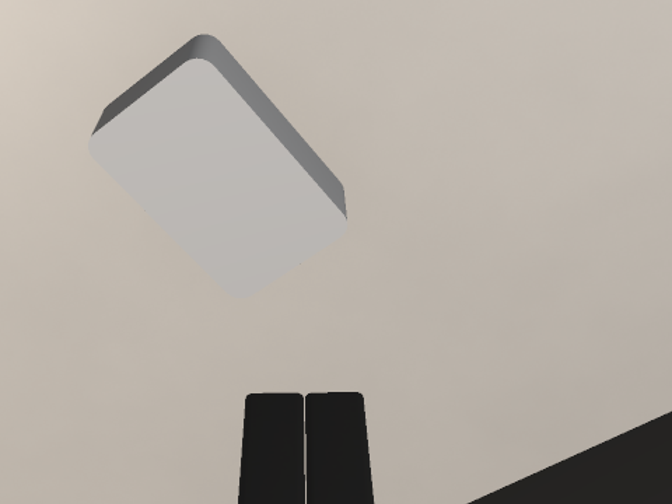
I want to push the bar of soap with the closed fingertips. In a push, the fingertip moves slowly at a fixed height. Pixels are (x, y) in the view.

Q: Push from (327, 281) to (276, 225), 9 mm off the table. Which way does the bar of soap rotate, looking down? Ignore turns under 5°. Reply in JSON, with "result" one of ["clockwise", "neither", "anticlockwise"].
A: {"result": "neither"}
